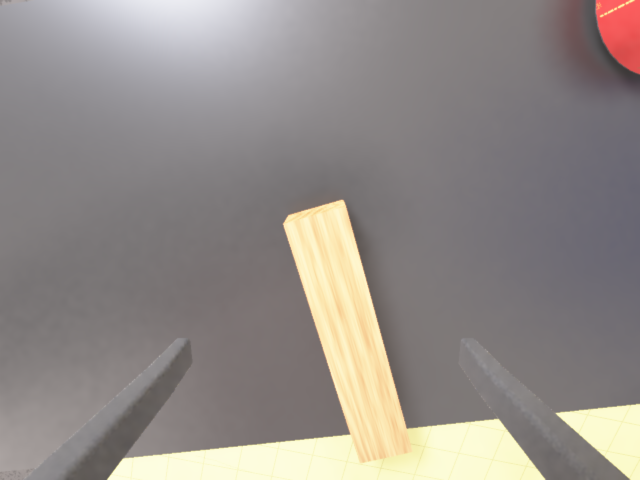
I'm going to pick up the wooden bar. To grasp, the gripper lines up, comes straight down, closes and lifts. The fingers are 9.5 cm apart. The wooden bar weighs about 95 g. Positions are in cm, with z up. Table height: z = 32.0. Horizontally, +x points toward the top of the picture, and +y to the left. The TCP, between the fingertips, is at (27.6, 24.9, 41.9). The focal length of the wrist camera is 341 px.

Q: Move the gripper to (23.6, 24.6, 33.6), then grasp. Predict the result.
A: It's held firmly, and lifts cleanly.

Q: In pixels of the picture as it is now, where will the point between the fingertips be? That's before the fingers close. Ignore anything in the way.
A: (330, 334)

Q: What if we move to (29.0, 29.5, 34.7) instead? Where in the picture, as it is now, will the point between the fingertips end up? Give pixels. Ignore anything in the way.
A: (242, 256)

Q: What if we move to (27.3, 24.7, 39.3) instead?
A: (329, 323)
